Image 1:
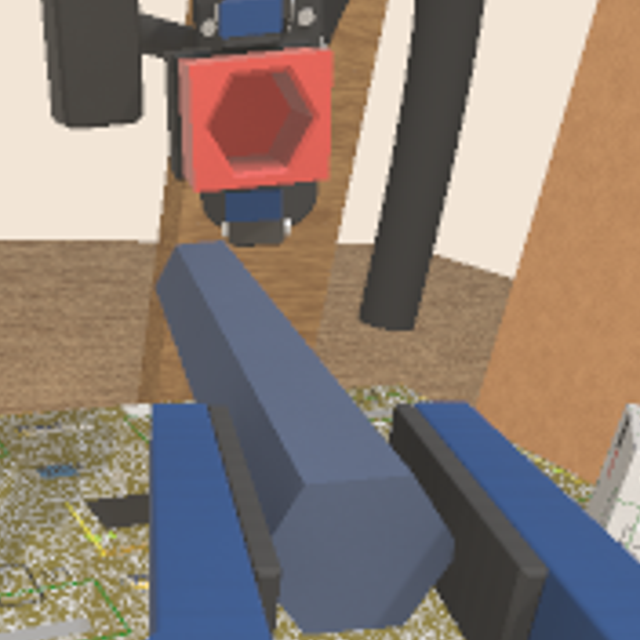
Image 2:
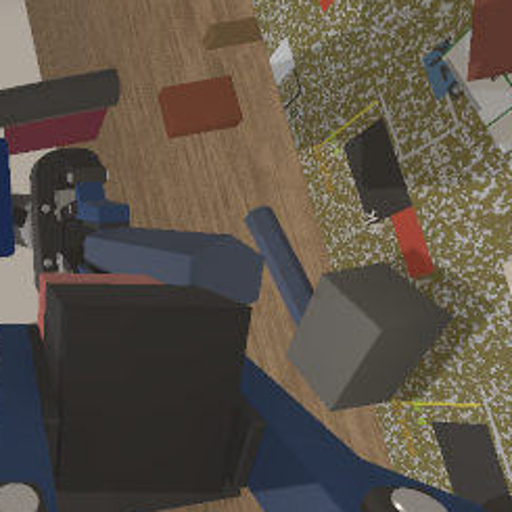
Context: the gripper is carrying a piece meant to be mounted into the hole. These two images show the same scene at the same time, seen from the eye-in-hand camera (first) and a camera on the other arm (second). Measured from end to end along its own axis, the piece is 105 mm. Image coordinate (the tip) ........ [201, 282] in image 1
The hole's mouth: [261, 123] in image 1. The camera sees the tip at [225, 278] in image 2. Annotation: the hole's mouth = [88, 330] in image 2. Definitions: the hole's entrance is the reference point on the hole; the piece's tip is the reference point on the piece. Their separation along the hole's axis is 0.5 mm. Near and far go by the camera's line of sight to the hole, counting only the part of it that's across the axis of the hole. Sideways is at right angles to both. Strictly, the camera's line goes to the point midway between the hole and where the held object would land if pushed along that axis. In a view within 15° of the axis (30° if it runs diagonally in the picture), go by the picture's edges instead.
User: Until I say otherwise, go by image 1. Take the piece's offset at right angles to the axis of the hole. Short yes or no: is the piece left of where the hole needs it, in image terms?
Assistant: Yes
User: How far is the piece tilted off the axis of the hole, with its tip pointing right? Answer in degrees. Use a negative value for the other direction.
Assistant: -1
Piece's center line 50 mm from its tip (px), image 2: [147, 258]
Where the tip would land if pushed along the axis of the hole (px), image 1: [200, 281]
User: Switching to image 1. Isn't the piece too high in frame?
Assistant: No
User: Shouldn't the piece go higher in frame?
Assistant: Yes
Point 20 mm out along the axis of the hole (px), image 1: [282, 135]
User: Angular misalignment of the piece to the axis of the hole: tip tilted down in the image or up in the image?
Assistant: Down
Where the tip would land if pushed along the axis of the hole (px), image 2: [226, 278]
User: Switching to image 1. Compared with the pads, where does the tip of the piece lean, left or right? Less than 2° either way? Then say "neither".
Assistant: neither
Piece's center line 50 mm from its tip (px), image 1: [245, 362]
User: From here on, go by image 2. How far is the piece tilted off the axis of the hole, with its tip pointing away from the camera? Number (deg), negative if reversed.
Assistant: 1
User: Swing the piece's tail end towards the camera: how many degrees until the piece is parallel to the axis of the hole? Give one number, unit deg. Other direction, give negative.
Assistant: -1
